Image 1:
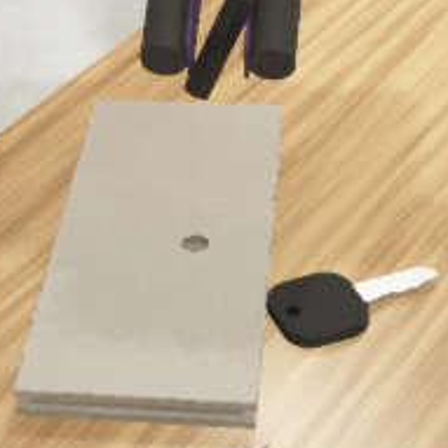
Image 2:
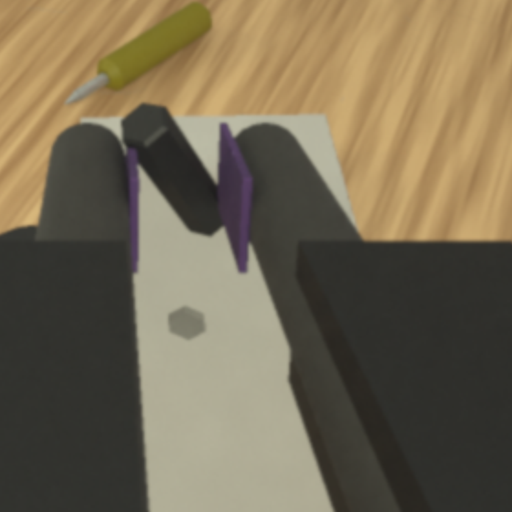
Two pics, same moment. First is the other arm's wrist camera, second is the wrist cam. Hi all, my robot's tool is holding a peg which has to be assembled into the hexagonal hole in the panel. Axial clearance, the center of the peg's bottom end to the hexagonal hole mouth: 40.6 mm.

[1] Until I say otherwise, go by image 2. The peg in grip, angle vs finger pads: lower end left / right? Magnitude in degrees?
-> 25 degrees right

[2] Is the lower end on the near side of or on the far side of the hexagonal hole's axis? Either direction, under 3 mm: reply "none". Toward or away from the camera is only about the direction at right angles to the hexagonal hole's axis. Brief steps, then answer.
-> Image 2: lower end at [209, 217], hexagonal hole at [186, 322]
Image 1: lower end at [195, 93], hexagonal hole at [195, 243]
Let g be the gap along the axis, d the offset away from image 2's camera, and s the offset to the right in image 2
s ≈ 1.9 mm
In image 2 it looks 16.7 mm out along the axis: 0.59 g + 0.81 d - 0.01 s = 16.7
In image 1 it looks 37.5 mm out along the axis: 0.79 g - 0.59 d + 0.17 s = 37.5
Solving: g = 40.5 mm, d = -8.8 mm
Answer: Near side

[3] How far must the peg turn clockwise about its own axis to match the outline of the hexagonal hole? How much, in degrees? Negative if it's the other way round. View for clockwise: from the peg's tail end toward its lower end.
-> -1

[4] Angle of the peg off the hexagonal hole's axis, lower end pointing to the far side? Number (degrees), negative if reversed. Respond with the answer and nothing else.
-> 15

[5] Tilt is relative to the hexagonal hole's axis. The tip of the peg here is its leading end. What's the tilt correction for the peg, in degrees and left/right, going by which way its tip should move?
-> 23° left

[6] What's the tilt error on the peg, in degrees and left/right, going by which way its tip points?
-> 23° right
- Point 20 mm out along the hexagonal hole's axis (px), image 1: [194, 182]
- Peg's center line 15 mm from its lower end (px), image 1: [221, 40]
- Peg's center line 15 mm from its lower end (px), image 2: [175, 168]
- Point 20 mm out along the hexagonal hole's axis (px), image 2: [193, 256]
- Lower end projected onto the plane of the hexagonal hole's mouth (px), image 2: [192, 362]
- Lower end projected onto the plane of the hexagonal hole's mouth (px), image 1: [197, 223]
